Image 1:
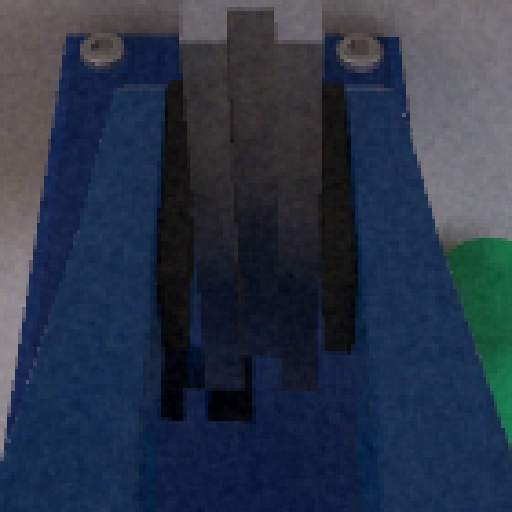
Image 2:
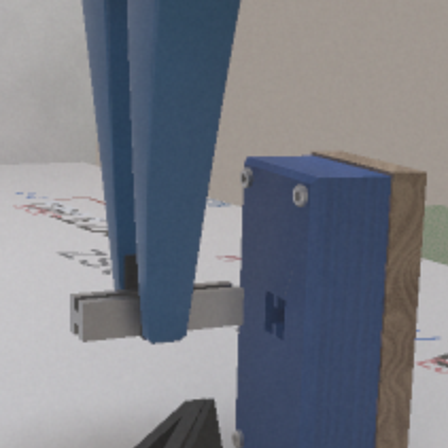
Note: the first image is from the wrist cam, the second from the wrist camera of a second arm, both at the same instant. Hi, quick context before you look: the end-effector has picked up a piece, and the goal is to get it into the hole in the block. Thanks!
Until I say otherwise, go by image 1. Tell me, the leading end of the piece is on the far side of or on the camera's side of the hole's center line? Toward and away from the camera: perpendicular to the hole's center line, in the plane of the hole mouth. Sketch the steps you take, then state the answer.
Image 1: leading end at (261, 340), hole at (196, 366)
Image 2: leading end at (235, 302), hole at (274, 315)
Let g be the gap along the axis, d the offset away from image 1's camera, and s the offset to the right in image 1
s ≈ 6.4 mm
In image 1 it looks 2.0 mm out along the axis: 0.54 g + 0.84 d - 0.03 s = 2.0
In image 2 it looks 10.5 mm out along the axis: 0.89 g + 0.12 d + 0.43 s = 10.5
Solving: g = 9.1 mm, d = -3.3 mm
=> Camera's side

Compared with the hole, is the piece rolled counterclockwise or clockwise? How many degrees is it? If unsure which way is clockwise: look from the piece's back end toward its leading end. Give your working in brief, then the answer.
Across its leading end, its midline runs from (207, 340) to (315, 341)
Matched to the hole, that would run from (207, 340) to (315, 341)
So it's rolled about 0°
=> 0 degrees

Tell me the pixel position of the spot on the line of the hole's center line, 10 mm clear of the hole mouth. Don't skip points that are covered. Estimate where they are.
(193, 307)

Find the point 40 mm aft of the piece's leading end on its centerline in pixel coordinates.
(252, 36)

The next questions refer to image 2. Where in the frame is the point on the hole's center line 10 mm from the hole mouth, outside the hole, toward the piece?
(241, 318)

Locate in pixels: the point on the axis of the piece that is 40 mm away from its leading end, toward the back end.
(93, 316)

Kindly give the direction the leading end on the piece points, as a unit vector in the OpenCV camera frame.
[0.83, -0.07, 0.56]

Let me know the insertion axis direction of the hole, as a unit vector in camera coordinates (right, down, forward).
[0.84, -0.07, 0.54]

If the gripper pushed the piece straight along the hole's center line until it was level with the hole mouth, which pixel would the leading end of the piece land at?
(264, 299)

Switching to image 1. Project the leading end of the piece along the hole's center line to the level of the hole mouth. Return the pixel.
(261, 394)
